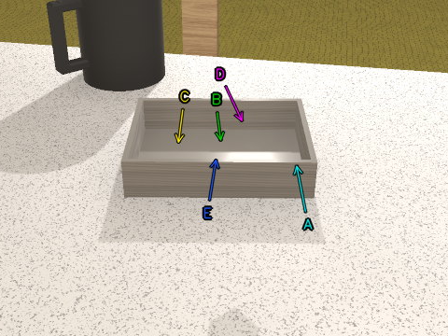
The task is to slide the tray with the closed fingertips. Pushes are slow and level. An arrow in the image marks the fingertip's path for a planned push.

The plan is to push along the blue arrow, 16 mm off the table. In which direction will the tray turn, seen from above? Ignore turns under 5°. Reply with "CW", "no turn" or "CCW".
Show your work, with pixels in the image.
The push goes from [209, 200] to [215, 160].
In the image, it goes mostly up.
The center of mass is at [219, 150]. Projected to the push's height, it's at [219, 141].
The push's line passes through the center of mass.
Pushing up, through the center of mass, slides it with almost no turn.
Answer: no turn
